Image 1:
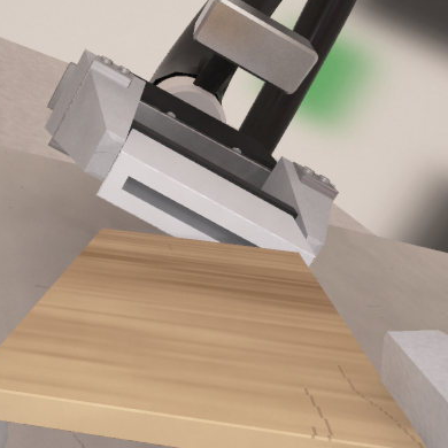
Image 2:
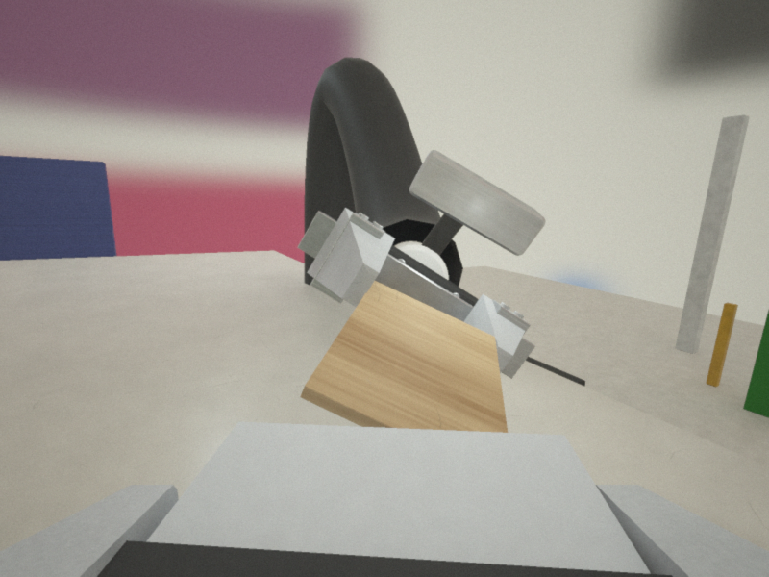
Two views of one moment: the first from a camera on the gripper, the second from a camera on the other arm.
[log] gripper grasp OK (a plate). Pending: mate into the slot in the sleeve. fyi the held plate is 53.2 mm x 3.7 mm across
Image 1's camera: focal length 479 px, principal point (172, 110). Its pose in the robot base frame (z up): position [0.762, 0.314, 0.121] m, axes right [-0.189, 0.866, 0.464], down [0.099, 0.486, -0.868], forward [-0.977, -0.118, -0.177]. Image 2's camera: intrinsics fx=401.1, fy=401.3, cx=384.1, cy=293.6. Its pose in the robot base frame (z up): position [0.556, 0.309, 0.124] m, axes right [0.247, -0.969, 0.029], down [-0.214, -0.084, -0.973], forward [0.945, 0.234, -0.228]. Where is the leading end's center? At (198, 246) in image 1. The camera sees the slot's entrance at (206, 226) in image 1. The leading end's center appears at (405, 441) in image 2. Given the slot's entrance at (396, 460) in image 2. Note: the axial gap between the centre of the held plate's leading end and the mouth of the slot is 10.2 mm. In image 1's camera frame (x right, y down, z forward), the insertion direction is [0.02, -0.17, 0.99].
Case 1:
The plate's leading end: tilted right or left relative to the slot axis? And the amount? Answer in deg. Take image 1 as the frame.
2 degrees right

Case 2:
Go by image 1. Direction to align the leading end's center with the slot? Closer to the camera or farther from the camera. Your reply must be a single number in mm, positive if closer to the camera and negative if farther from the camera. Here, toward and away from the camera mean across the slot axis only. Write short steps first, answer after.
Image 1: leading end at (198, 246), slot at (206, 226)
Image 2: leading end at (405, 441), slot at (396, 460)
Let g be the gap along the axis, d the offset away from image 1's camera, and s the offset to the right in image 1
s ≈ -2.8 mm
In image 1 it looks 5.0 mm out along the axis: 0.4 g + 0.92 d + 0.02 s = 5.0
In image 2 it looks 4.2 mm out along the axis: 0.6 g - 0.68 d + 0.42 s = 4.2
Solving: g = 10.2 mm, d = 1.1 mm
Final answer: 1.1

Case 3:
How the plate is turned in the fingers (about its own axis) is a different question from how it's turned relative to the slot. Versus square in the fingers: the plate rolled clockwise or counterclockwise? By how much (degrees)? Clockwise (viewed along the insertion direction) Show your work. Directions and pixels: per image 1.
Across its leading end, its midline runs from (101, 234) to (297, 259)
Square in the fingers, that would run from (101, 248) to (298, 244)
So it's rolled about 8° clockwise
Final answer: 8 degrees clockwise

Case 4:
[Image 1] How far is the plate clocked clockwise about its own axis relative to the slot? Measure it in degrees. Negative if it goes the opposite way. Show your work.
Across its leading end, its midline runs from (101, 234) to (297, 259)
Matched to the slot, that would run from (113, 196) to (285, 297)
So it's rolled about 24° counterclockwise
Final answer: -24

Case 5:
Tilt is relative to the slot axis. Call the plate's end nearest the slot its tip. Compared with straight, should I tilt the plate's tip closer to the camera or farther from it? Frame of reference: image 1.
Closer to the camera.
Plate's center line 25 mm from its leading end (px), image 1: (196, 279)
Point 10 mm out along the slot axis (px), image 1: (208, 241)
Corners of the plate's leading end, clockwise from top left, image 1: (102, 227), (298, 252), (297, 265), (101, 241)
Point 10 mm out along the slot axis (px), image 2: (398, 432)
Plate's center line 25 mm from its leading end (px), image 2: (418, 381)
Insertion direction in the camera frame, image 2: [-0.07, 0.24, -0.97]
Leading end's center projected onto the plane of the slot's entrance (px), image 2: (404, 471)
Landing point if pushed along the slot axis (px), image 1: (197, 230)

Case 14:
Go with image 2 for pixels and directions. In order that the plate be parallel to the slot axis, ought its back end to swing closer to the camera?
No

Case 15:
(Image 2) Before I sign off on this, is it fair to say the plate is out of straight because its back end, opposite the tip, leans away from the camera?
No

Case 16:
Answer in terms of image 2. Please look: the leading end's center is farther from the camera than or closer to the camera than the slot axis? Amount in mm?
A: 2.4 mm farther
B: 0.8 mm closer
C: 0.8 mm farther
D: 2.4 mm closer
A

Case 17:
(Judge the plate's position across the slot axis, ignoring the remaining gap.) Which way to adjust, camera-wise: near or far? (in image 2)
Near.
